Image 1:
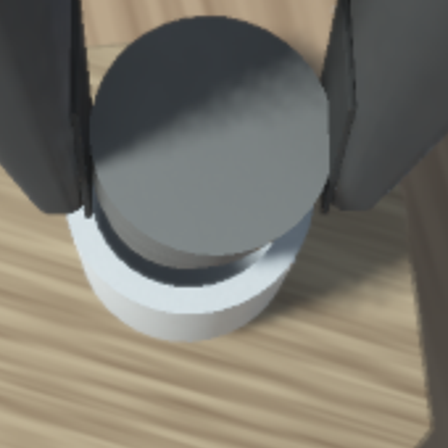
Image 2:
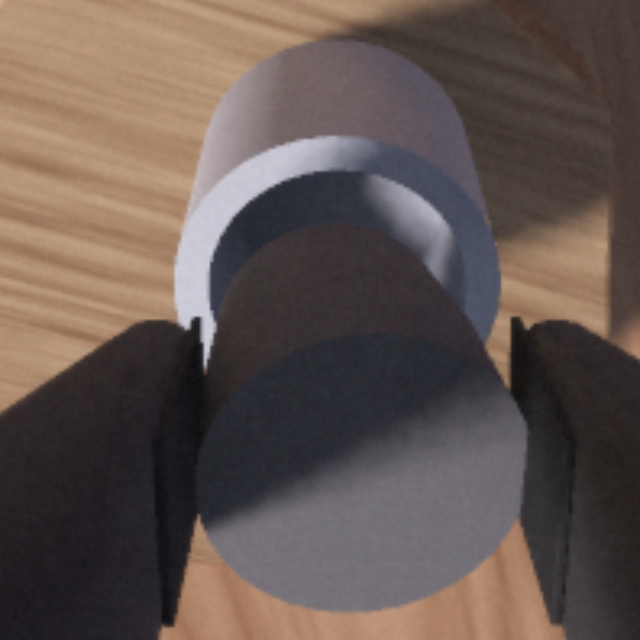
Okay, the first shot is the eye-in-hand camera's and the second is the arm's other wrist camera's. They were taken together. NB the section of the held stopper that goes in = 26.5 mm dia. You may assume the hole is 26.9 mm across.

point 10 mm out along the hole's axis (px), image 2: (338, 337)
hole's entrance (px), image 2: (337, 290)
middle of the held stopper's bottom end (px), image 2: (331, 326)
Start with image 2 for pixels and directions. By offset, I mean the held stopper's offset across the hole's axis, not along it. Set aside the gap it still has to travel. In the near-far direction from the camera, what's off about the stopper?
It's too far from the camera.
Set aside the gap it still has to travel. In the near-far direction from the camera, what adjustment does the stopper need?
Move it nearer the camera.
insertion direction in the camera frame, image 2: [0.00, -0.47, 0.88]
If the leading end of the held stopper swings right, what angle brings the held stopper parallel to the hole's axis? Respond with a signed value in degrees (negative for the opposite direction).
6
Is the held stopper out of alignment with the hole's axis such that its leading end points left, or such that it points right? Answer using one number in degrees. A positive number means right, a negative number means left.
-6
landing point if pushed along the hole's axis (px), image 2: (331, 296)
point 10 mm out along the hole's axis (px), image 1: (190, 173)
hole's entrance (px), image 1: (188, 190)
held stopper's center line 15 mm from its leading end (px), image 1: (199, 158)
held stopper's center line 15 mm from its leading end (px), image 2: (348, 406)
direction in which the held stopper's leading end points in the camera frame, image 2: [-0.10, -0.47, 0.87]
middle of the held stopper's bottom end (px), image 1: (185, 184)
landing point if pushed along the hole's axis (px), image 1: (184, 194)
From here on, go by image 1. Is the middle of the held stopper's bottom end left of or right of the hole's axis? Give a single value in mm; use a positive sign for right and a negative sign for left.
-0.6
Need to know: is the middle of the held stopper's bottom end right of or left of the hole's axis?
left
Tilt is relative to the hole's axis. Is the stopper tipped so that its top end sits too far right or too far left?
right
